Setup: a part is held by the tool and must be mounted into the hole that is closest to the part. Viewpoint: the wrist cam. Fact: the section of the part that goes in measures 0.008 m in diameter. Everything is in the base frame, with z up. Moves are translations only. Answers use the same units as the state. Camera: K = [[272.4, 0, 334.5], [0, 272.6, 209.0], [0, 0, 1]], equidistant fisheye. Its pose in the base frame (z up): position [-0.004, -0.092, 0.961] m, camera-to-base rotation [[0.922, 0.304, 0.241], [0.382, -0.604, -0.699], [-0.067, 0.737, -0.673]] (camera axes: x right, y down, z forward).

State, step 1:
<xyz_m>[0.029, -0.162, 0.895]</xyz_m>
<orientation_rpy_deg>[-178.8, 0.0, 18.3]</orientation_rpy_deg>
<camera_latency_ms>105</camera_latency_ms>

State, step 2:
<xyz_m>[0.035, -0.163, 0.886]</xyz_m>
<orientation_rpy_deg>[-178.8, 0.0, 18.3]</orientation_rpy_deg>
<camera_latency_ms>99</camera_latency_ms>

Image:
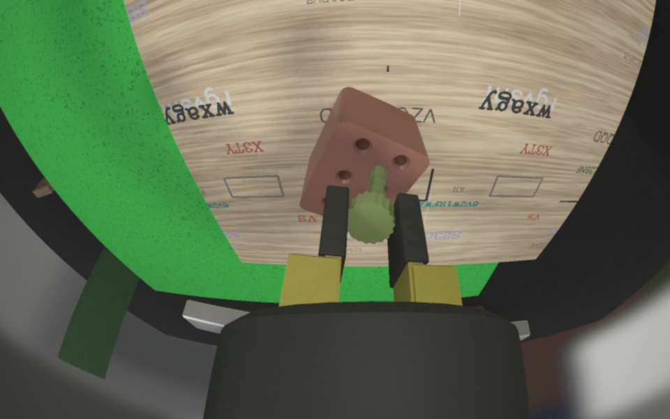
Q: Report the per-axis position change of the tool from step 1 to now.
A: [0.006, -0.001, -0.009]
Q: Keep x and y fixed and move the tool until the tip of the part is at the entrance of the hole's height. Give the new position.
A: [0.035, -0.163, 0.854]
